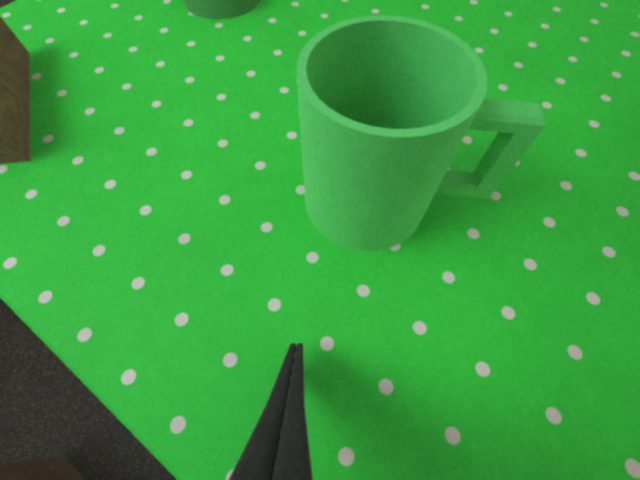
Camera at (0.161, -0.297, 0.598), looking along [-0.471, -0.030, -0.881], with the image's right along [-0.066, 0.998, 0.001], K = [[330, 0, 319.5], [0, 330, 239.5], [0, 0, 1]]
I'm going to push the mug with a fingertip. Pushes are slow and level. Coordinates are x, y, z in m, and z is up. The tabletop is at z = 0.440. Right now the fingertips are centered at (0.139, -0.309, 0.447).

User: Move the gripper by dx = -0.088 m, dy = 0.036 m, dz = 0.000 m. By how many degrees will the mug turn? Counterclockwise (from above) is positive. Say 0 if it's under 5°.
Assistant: 0

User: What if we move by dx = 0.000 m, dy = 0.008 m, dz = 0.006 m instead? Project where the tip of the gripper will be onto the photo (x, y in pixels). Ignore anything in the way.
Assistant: (315, 357)

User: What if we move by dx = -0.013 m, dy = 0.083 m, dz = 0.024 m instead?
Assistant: (511, 329)

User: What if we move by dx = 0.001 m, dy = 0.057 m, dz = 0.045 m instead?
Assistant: (471, 352)

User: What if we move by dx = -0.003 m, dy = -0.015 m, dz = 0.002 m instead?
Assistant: (262, 347)
